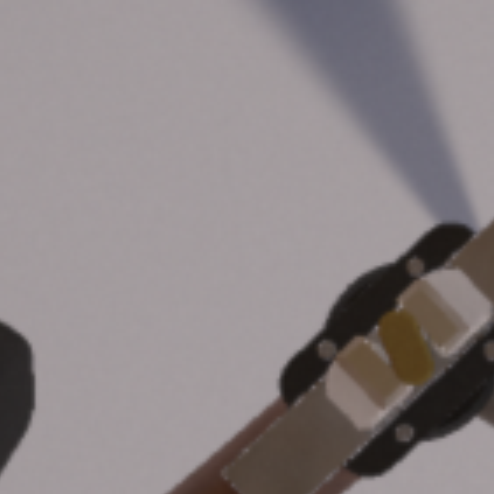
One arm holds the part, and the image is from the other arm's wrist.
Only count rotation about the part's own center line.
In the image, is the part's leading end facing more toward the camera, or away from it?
toward
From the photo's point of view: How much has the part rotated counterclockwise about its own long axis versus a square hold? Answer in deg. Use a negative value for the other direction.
-19
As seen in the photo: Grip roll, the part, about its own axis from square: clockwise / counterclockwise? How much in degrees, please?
clockwise, 19°
